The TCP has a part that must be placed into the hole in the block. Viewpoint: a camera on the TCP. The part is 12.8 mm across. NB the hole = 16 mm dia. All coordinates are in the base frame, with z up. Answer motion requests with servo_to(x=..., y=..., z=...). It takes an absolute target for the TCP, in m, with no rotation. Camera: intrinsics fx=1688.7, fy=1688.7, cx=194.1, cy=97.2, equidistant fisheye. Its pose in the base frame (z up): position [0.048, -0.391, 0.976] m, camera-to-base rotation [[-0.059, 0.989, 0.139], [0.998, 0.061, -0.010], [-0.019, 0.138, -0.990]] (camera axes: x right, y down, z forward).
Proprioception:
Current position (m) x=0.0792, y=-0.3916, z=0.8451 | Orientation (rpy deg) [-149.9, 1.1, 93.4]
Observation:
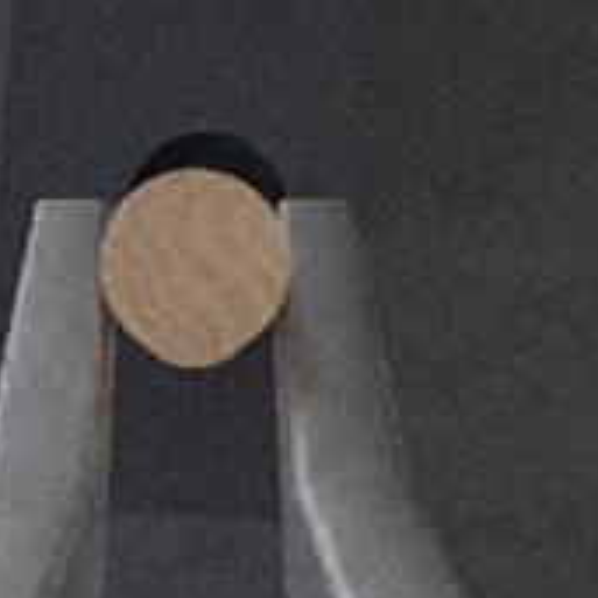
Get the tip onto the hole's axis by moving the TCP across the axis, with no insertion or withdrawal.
servo_to(x=0.0707, y=-0.3910, z=0.8424)
